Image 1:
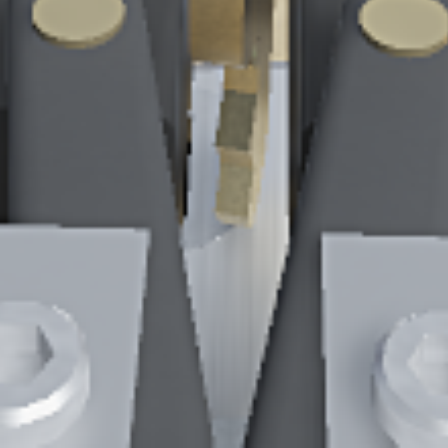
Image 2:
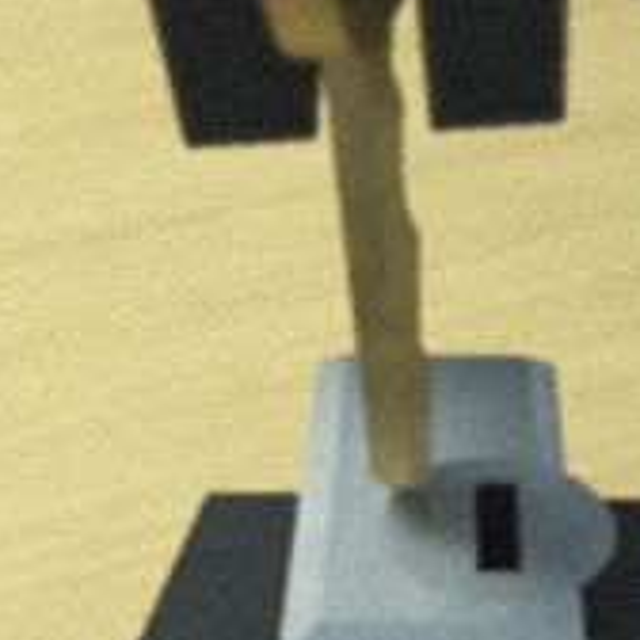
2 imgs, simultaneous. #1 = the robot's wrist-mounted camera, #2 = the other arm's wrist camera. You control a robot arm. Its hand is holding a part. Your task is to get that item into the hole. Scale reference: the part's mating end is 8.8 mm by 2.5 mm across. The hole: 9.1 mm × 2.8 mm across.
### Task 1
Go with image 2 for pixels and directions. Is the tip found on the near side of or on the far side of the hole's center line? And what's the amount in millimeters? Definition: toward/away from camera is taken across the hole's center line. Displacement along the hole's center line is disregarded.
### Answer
far side, 4.2 mm
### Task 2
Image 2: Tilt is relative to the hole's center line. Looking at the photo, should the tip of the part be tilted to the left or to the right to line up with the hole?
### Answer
To the left.
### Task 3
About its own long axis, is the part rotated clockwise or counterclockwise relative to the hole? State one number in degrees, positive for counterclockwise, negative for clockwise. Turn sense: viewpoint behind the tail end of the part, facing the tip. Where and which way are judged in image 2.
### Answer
-10
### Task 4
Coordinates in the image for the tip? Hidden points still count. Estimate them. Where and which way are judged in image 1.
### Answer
(239, 209)
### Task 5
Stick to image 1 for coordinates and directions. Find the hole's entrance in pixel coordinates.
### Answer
(172, 166)
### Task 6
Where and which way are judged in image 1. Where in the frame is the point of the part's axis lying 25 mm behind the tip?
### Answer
(246, 20)
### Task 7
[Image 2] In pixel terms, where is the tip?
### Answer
(409, 477)
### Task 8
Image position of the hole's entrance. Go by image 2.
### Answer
(497, 526)
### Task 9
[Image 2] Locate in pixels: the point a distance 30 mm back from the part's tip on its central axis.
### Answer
(363, 45)
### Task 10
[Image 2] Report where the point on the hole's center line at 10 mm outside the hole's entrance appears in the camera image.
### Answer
(502, 394)
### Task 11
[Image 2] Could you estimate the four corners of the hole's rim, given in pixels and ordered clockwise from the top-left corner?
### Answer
(474, 481), (517, 482), (522, 574), (476, 573)
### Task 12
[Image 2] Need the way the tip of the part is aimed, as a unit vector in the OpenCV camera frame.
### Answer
[0.08, 0.89, 0.46]
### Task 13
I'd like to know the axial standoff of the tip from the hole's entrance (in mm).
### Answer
0.5 mm
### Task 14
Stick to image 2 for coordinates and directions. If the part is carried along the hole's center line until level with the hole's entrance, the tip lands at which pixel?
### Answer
(409, 483)
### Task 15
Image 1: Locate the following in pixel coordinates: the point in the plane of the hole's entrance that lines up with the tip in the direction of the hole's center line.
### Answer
(240, 213)
